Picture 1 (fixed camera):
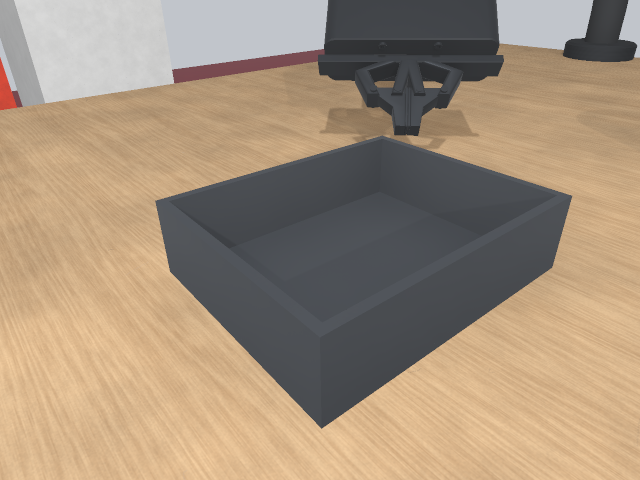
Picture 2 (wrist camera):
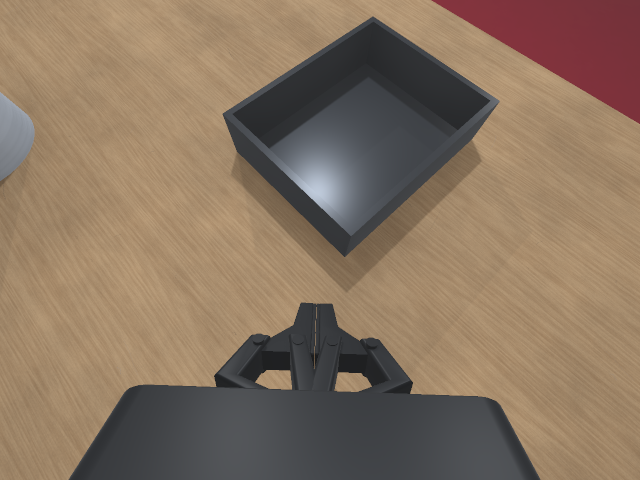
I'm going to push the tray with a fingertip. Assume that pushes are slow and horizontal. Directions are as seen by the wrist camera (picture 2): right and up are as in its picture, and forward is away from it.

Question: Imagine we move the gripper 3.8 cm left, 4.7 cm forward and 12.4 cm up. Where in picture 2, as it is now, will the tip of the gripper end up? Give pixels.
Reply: [256, 96]

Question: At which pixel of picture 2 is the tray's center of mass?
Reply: [358, 133]

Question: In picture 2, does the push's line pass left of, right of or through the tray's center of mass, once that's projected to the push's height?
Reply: Left of it

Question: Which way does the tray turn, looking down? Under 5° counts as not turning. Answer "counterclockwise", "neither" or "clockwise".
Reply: clockwise
